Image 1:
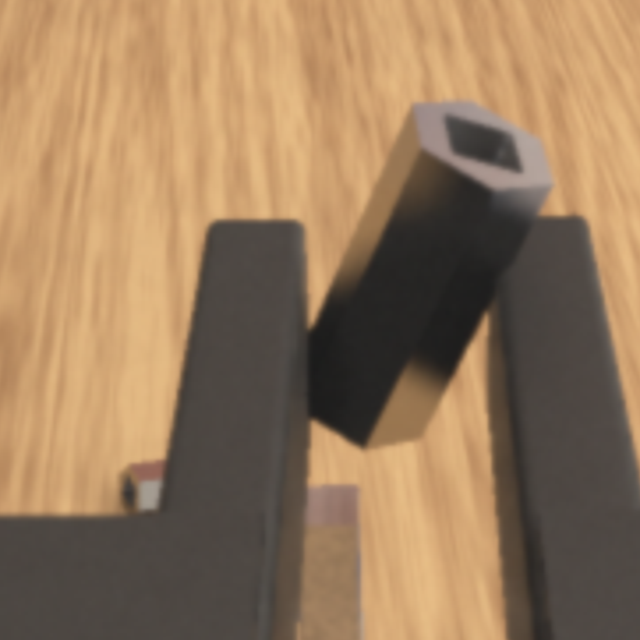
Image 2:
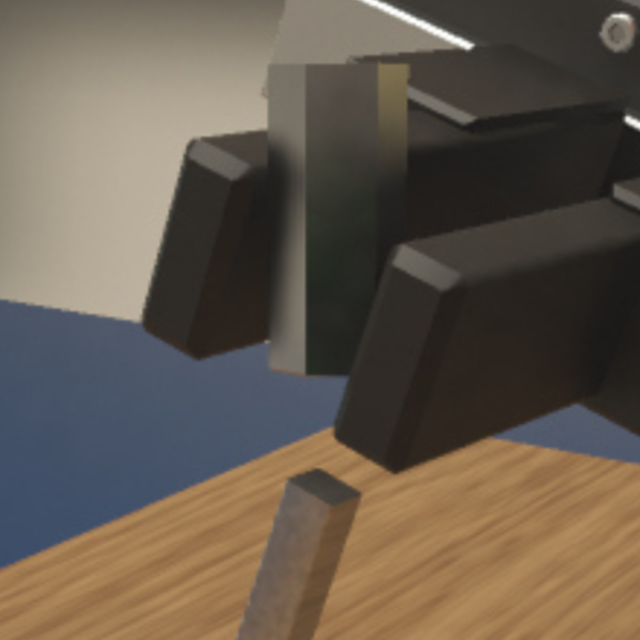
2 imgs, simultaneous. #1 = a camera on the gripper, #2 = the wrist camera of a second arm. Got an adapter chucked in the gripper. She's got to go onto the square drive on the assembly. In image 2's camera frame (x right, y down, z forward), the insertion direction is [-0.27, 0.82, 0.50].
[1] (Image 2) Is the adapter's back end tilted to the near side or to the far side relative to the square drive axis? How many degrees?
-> far side, 14 degrees

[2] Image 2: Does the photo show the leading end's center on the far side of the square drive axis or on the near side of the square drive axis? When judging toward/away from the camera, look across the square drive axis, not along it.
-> far side

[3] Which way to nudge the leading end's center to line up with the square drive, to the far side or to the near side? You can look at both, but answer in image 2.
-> near side

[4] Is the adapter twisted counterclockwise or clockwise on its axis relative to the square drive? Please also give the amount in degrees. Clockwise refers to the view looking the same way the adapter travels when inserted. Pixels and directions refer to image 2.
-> counterclockwise, 6 degrees

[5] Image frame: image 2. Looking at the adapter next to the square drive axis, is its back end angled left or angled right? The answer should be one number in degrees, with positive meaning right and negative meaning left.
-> -18
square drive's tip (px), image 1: (327, 504)
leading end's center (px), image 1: (356, 403)
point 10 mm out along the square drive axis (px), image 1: (324, 423)
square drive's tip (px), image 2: (325, 486)
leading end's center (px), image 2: (336, 369)
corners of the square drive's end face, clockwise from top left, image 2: (285, 479), (318, 467), (364, 494), (332, 506)
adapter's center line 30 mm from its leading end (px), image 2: (338, 71)
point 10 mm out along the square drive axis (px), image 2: (352, 404)
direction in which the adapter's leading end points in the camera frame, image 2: [0.00, 0.96, 0.27]
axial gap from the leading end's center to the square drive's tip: 0.0124 m
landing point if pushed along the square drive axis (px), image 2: (302, 472)
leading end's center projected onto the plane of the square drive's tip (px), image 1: (359, 505)

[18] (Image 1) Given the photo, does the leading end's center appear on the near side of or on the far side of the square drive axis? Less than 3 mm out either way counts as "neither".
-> neither
